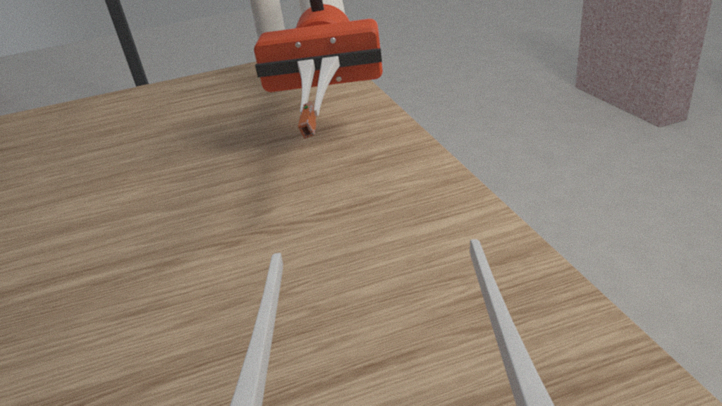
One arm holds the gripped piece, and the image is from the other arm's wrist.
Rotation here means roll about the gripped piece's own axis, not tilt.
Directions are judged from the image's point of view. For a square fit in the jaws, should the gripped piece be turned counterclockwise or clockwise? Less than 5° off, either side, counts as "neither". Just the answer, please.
Clockwise
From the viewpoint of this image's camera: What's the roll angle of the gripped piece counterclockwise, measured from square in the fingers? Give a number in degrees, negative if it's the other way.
16
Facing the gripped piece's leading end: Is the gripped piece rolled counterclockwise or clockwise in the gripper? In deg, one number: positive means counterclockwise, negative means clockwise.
16
